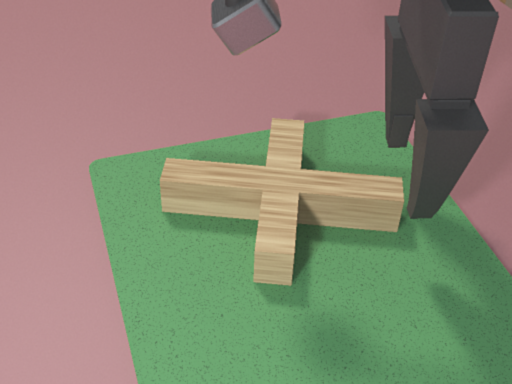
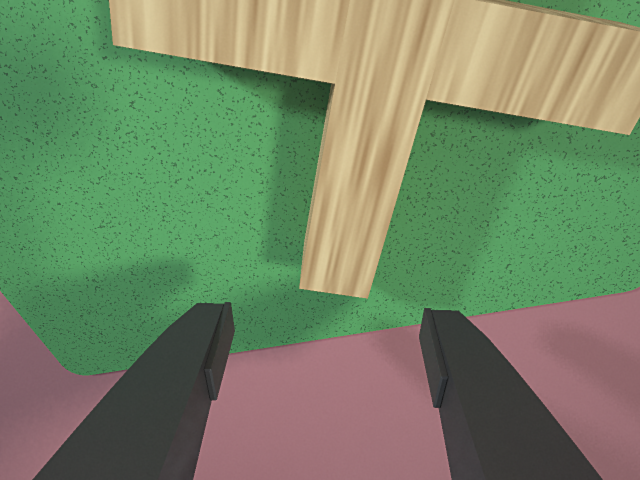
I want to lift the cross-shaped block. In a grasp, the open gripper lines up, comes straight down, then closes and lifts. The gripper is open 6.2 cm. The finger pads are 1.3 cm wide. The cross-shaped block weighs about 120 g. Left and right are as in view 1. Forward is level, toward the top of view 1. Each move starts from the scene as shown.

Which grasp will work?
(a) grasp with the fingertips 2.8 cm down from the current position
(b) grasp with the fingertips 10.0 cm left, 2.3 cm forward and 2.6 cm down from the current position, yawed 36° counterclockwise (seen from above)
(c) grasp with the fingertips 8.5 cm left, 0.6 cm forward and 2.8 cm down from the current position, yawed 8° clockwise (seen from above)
(a)

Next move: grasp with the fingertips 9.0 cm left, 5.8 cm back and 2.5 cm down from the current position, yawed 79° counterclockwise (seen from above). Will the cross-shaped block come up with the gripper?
Yes.

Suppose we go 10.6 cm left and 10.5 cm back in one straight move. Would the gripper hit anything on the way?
No

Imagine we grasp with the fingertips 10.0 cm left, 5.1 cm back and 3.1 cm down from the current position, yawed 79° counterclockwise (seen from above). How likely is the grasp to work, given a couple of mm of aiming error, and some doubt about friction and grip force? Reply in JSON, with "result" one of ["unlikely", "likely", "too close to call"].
{"result": "likely"}

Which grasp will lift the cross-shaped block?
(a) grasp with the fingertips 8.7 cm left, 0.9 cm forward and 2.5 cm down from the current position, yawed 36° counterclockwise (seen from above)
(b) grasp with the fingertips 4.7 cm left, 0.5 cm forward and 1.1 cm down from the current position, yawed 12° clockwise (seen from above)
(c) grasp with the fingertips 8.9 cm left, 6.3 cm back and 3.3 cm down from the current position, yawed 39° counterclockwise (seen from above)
(a)

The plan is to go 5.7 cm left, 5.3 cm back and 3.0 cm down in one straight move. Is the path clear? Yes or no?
No
